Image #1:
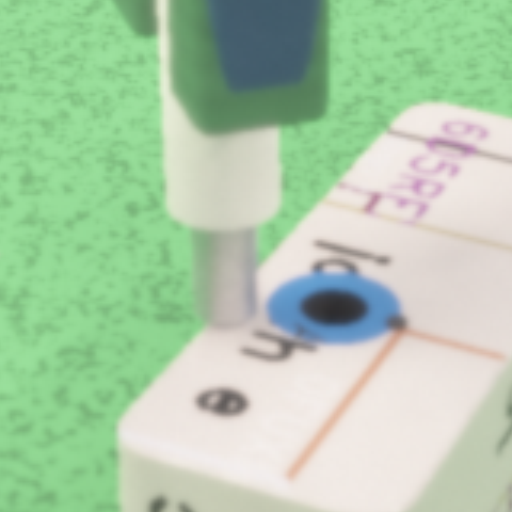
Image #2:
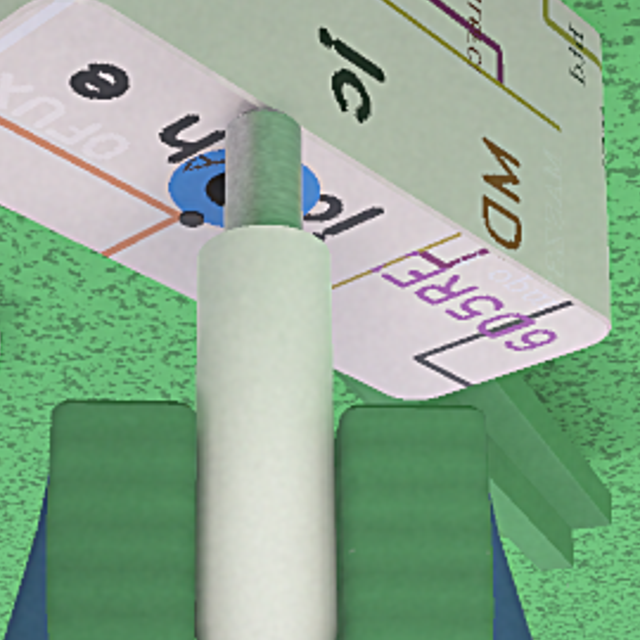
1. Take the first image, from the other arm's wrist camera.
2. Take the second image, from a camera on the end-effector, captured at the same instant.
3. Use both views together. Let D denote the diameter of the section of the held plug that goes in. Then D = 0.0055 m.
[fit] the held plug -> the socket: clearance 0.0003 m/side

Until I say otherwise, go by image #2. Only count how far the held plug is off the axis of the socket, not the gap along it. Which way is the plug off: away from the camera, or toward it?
toward

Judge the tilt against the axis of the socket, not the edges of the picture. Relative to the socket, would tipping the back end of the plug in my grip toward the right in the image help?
No

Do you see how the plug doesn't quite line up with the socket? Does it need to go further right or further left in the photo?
It needs to go further left.
